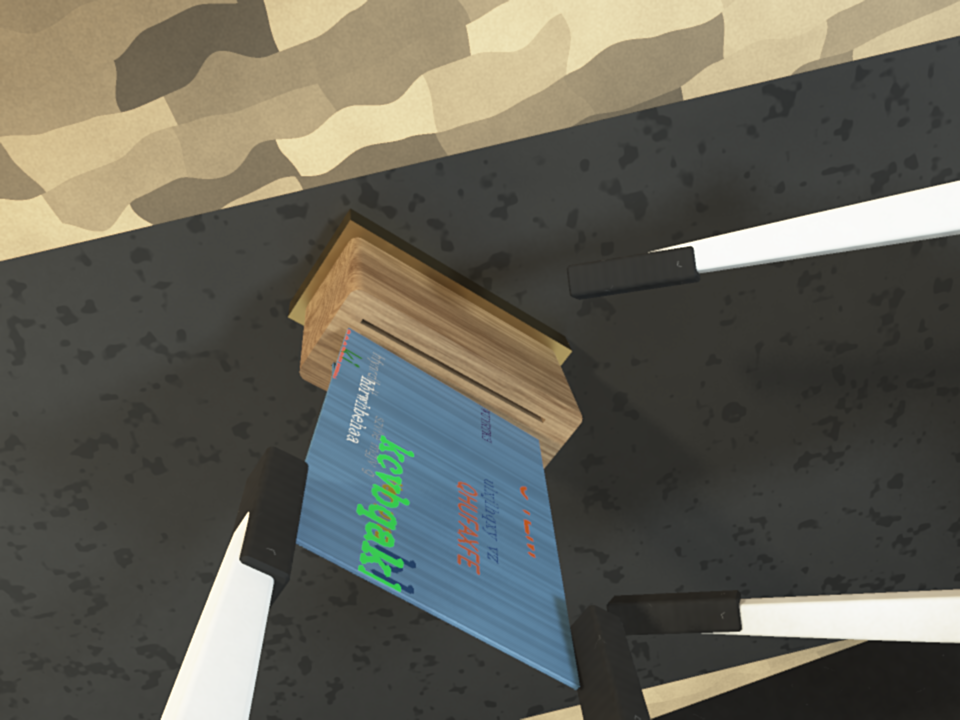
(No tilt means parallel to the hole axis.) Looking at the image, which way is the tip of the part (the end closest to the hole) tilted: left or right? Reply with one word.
right
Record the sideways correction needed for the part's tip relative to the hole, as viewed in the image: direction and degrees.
Left, 5°
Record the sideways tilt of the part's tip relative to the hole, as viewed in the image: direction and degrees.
Right, 5°
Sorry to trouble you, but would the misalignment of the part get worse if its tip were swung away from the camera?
Yes
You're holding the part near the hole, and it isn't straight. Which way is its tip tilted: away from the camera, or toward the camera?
away
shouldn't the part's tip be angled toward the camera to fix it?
yes
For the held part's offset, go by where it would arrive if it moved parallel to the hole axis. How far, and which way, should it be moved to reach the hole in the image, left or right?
3.4 mm right
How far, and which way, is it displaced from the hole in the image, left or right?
3.4 mm left
